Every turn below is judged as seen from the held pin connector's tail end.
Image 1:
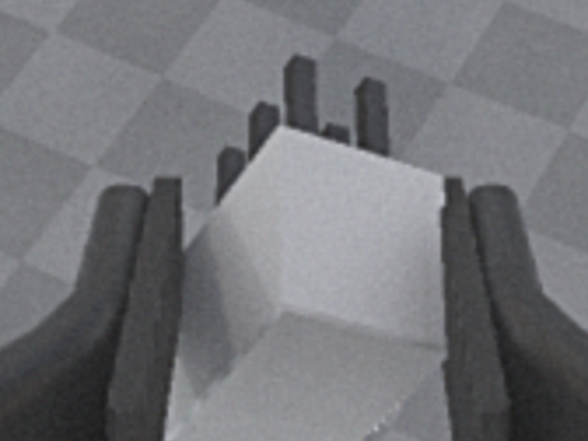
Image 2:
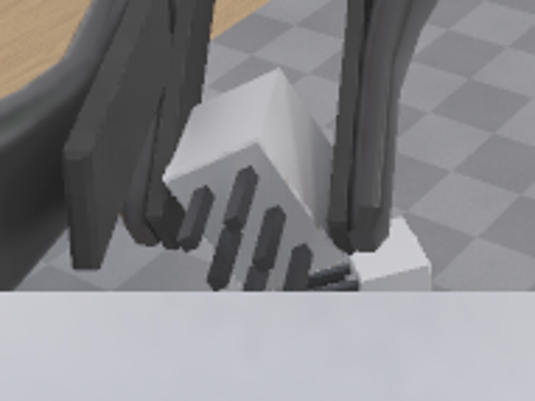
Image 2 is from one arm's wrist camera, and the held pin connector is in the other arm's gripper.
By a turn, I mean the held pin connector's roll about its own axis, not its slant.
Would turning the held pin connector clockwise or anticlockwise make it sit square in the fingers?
Anticlockwise
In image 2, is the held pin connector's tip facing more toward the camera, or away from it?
Toward
